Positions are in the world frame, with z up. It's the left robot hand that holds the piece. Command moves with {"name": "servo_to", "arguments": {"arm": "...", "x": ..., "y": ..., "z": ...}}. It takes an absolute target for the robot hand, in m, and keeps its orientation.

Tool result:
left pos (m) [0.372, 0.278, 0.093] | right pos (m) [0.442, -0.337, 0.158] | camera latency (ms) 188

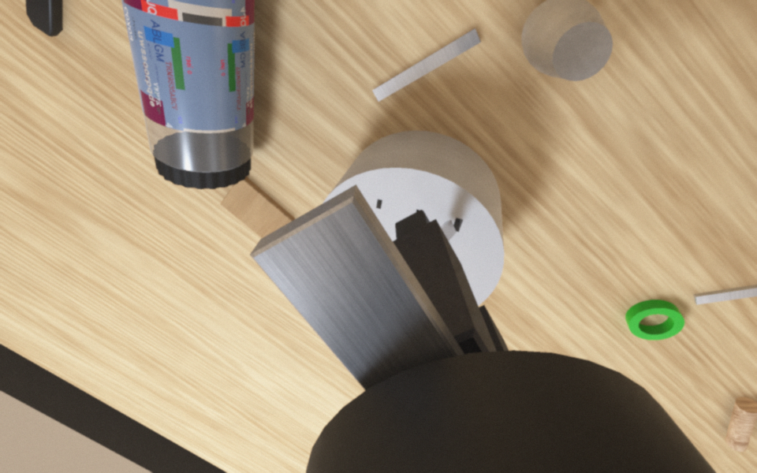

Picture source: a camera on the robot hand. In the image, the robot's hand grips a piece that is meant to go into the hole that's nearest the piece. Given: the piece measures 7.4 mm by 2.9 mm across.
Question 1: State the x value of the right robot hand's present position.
0.442
